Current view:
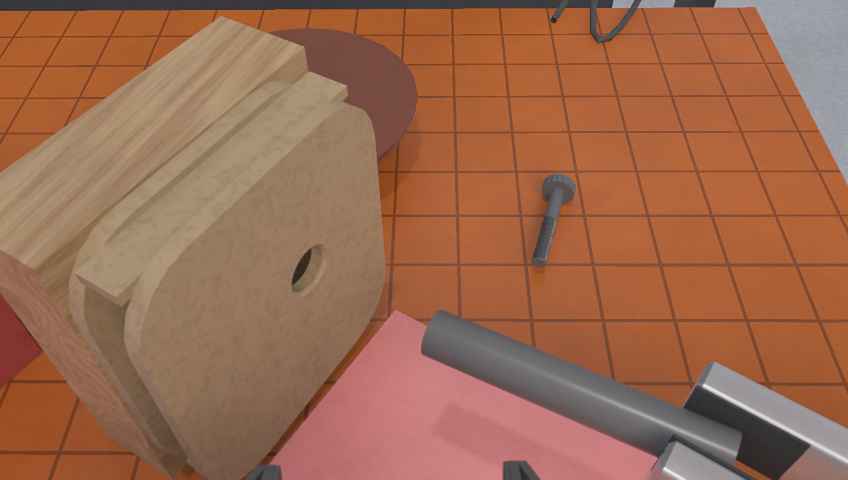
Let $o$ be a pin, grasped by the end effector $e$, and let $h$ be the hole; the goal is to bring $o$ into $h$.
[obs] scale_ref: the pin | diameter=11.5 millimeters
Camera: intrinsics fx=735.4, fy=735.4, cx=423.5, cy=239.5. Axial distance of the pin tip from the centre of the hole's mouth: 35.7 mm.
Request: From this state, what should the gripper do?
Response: Swing the pin's tail end 4 deg toward the bottom of the picture, pivoting on its tip. Then push it straight in.
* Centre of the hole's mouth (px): (309, 270)
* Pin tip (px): (432, 332)
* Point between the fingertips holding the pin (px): (673, 429)
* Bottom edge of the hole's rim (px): (298, 293)
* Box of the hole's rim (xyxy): [294, 247, 325, 293]
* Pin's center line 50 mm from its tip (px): (644, 421)
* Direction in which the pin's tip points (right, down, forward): [-0.88, -0.33, 0.35]
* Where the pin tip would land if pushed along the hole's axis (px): (310, 270)
